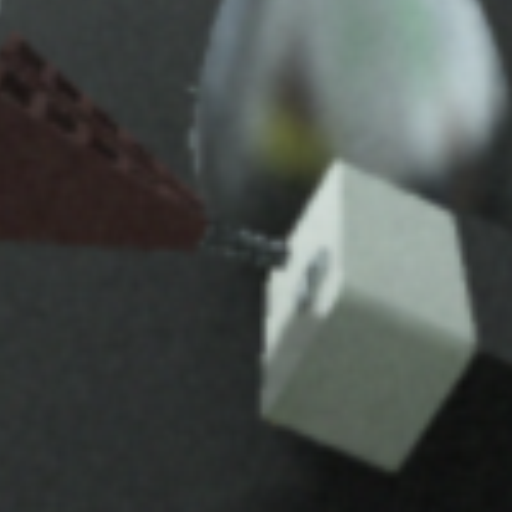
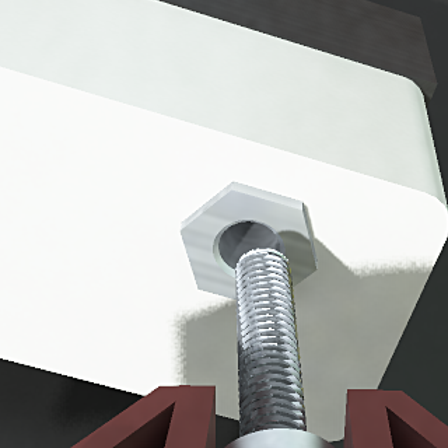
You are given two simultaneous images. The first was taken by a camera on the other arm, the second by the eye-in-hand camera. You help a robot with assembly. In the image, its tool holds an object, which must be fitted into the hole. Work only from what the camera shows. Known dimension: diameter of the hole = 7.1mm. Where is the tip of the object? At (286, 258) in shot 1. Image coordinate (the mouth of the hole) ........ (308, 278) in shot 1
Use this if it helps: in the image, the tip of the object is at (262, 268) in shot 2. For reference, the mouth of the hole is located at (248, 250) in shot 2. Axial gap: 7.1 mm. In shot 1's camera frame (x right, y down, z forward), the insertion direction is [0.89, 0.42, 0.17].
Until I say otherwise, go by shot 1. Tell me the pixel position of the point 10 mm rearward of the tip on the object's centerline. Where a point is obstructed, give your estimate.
(245, 245)

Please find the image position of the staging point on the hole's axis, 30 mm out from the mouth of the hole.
(189, 225)

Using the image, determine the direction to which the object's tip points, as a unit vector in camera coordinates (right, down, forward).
[0.91, 0.32, 0.26]

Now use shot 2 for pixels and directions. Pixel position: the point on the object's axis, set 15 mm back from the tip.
(269, 373)

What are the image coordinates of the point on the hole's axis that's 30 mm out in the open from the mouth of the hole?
(223, 446)

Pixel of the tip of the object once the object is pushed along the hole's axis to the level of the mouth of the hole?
(266, 232)

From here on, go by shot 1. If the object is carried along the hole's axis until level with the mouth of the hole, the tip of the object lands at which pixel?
(314, 271)

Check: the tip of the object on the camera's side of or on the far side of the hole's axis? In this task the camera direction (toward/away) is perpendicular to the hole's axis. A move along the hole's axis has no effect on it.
Camera's side

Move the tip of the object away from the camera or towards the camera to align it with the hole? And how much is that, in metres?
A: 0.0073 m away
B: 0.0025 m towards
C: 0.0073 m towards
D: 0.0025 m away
D

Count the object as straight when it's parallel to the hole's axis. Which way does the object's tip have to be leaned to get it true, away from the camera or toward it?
Toward

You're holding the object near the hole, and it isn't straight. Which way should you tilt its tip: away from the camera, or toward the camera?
toward

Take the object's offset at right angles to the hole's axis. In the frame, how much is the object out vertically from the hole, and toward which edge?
2.1 mm, toward the top edge

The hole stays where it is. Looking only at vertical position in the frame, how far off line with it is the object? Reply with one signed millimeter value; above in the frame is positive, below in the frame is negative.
+2.1 mm

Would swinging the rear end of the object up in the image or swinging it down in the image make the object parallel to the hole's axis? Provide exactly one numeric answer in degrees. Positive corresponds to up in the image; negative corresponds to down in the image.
6

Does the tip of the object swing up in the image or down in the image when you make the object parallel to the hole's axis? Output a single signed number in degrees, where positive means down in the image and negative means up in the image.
6
